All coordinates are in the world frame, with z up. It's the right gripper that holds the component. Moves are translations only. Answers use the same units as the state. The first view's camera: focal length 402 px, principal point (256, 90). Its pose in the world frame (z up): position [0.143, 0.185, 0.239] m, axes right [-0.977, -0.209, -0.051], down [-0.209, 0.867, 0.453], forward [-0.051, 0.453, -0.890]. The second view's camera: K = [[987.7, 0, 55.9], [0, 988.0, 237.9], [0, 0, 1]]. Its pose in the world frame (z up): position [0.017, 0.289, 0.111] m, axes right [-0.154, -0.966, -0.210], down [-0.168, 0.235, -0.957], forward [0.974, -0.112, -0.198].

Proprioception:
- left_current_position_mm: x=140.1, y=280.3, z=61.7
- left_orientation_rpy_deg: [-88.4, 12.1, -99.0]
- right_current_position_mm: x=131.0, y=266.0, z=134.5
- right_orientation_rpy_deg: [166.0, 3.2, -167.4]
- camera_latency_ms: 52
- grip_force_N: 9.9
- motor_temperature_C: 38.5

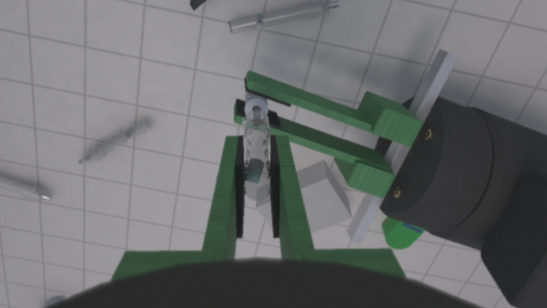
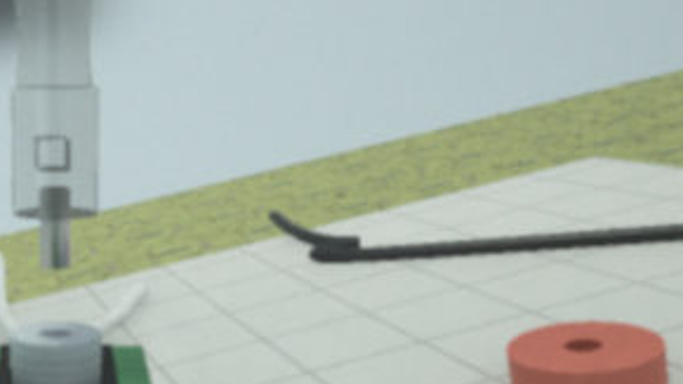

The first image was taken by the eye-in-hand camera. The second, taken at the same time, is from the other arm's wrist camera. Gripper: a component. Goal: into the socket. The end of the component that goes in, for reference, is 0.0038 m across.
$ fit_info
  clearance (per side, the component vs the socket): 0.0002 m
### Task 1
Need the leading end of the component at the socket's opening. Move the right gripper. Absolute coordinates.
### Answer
x=131.2, y=267.7, z=126.4
